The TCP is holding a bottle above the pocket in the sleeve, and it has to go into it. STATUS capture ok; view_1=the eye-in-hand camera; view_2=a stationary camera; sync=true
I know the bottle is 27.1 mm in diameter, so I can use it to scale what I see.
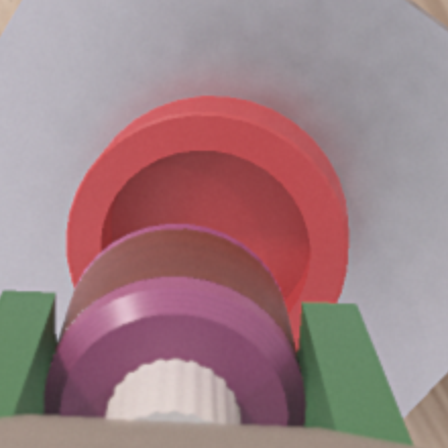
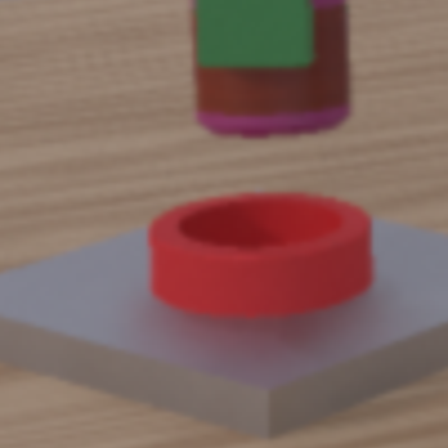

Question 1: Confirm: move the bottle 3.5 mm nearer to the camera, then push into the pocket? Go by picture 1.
Not yet. Swing the bottle's back end 6 degrees to the left and 4 degrees further from the camera, pivoting on its leading end. Then make that move, and slide it straight in.
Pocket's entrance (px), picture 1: (203, 254)
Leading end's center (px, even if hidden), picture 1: (177, 324)
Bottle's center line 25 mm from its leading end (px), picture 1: (173, 410)
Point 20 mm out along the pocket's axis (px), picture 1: (184, 307)
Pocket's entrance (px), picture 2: (260, 223)
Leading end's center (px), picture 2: (274, 127)
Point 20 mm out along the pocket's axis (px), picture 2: (256, 113)
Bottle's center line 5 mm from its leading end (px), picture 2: (273, 99)
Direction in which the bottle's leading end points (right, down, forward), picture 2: [0.03, 0.99, 0.13]
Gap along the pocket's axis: 17.7 mm
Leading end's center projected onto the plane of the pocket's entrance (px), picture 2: (277, 225)
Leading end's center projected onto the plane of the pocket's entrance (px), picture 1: (194, 276)

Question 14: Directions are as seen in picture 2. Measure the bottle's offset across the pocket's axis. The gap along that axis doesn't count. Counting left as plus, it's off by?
-3.0 mm

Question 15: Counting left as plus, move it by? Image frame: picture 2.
3.0 mm
